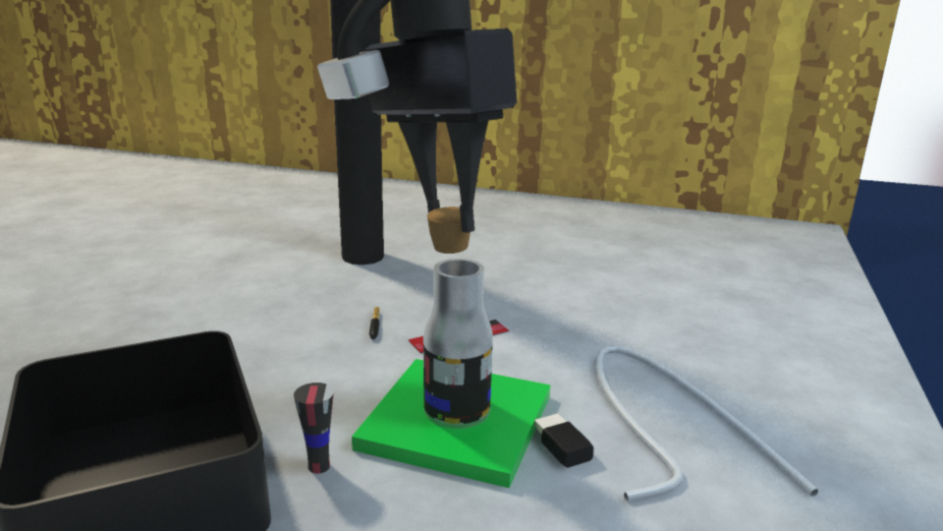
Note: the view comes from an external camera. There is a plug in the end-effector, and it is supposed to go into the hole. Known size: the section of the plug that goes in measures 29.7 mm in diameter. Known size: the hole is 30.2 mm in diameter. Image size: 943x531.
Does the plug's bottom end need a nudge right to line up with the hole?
Yes
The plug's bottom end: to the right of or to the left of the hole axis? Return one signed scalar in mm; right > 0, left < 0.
-5.9
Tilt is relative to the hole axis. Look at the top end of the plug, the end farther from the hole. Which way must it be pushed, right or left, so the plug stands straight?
Right
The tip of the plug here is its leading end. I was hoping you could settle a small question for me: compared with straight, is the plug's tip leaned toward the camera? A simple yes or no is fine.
No
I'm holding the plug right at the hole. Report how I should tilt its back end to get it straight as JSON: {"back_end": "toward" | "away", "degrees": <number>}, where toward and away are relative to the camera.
{"back_end": "away", "degrees": 3.1}
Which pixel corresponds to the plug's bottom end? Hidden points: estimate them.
x=451, y=246
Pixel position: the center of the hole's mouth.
x=459, y=267
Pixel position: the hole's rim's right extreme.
x=479, y=268
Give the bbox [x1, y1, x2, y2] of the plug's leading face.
[434, 239, 468, 253]
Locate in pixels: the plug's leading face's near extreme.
x=451, y=253
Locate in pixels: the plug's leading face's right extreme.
x=468, y=245
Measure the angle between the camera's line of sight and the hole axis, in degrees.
67.1 deg
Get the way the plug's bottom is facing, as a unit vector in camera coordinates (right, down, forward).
[0.05, 0.90, 0.43]
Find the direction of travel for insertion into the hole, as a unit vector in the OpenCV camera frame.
[-0.02, 0.92, 0.38]
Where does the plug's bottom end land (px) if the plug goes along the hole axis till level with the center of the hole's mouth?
x=451, y=270
